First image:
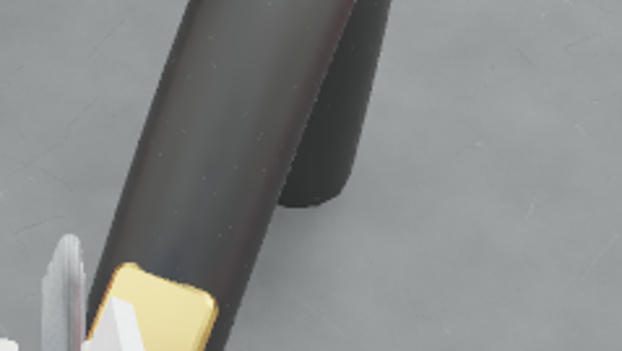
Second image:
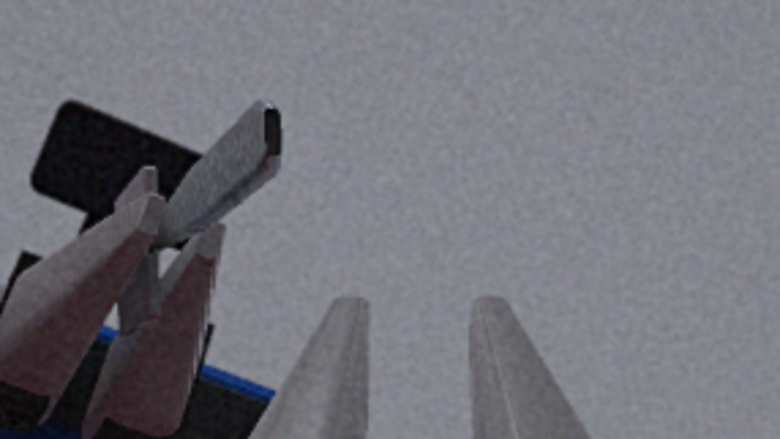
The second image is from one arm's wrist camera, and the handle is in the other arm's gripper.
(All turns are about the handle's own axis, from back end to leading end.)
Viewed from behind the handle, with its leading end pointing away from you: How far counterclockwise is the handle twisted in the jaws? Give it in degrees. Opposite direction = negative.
-23

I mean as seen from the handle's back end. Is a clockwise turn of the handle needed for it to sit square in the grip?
No

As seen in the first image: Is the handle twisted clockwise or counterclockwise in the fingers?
Clockwise

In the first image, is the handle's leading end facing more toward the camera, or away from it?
Away
